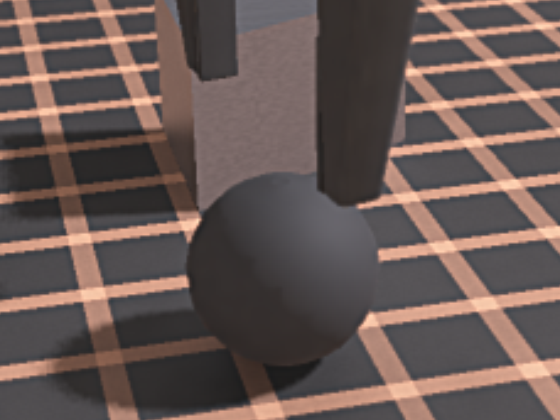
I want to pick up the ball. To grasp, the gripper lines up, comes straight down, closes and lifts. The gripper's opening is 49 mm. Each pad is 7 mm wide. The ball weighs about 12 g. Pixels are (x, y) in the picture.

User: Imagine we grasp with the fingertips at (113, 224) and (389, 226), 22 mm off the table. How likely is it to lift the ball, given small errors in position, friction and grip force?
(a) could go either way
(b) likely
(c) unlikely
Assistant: a
